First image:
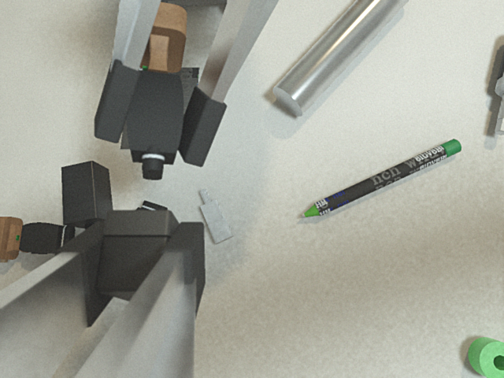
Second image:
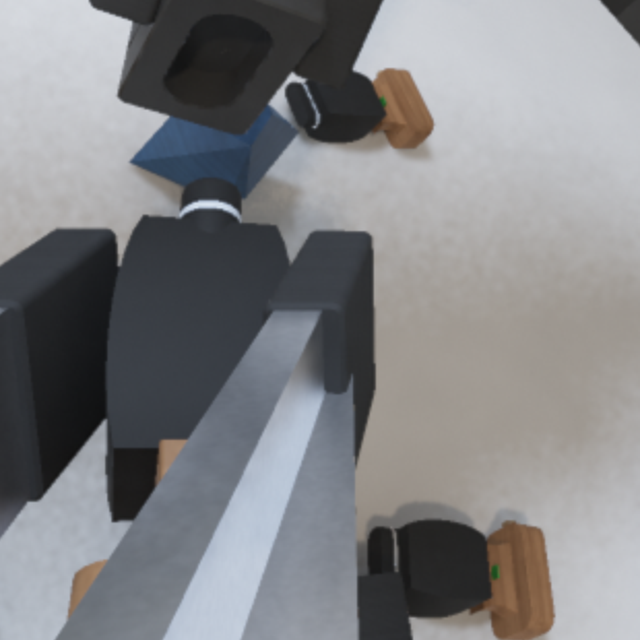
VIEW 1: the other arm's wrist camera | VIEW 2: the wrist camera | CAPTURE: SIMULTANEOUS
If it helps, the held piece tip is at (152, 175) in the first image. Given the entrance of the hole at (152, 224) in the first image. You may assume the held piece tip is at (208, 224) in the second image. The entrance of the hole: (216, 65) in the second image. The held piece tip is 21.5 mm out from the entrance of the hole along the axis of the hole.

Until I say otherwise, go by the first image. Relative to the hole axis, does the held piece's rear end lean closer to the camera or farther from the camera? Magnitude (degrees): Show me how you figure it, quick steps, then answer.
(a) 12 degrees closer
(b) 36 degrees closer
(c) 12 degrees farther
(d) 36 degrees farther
Tip at (152, 175)
50 mm back along its center line: (158, 54)
If it were straight, that would be at (164, 70)
The difference has a component of 16.4 px closer to the camera
At about 1.61 px/mm, that's 16.4 / 1.61 = 10.2 mm
Its rear end leans asin(10.2 / 50) = 12° that way, so its tip points farther from the camera
=> a

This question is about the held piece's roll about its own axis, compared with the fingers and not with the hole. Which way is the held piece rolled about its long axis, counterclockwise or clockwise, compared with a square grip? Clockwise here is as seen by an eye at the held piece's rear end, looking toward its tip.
clockwise

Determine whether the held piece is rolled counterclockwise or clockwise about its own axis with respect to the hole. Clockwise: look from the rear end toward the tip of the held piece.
counterclockwise

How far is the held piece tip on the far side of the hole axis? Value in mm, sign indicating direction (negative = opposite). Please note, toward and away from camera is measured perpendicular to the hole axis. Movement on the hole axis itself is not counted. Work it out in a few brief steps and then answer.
The first image: tip at (152, 175), hole at (152, 224)
The second image: tip at (208, 224), hole at (216, 65)
Let g be the gap along the axis, d the offset away from the first image's camera, and s the offset to the right in the first image
s ≈ -1.8 mm
In the first image it looks 18.7 mm out along the axis: 0.96 g - 0.28 d = 18.7
In the second image it looks 21.5 mm out along the axis: 0.81 g + 0.59 d + 0.02 s = 21.5
Solving: g = 21.5 mm, d = 7.0 mm
=> 7.0

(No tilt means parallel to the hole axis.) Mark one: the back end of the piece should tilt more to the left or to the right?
right

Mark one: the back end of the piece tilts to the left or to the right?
left
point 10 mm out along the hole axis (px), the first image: (155, 197)
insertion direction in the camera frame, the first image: [0.00, 0.93, -0.38]
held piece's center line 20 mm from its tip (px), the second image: (199, 350)
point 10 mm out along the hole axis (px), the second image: (207, 124)
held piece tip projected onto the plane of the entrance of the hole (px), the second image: (226, 95)
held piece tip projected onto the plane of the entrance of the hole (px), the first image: (146, 229)
